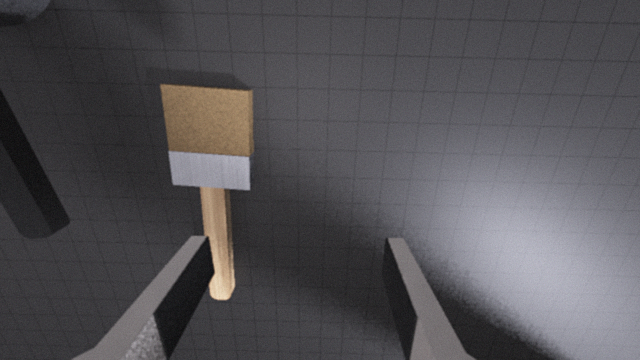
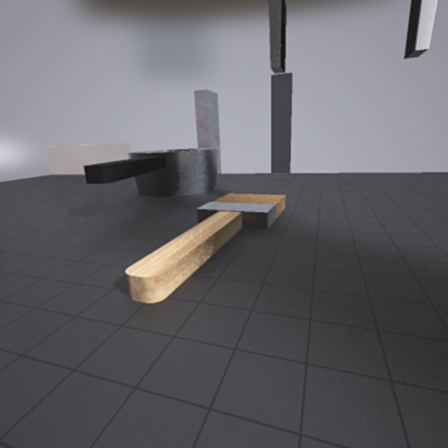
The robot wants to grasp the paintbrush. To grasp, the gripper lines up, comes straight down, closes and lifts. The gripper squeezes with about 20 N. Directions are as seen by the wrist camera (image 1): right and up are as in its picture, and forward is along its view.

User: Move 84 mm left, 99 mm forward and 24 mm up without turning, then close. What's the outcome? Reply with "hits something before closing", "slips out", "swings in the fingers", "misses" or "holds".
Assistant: hits something before closing

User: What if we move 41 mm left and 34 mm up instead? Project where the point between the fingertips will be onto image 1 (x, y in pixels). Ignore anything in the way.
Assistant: (198, 173)

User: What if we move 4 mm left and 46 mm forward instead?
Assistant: (297, 234)

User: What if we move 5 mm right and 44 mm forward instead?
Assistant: (311, 234)

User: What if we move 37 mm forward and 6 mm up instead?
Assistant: (303, 226)
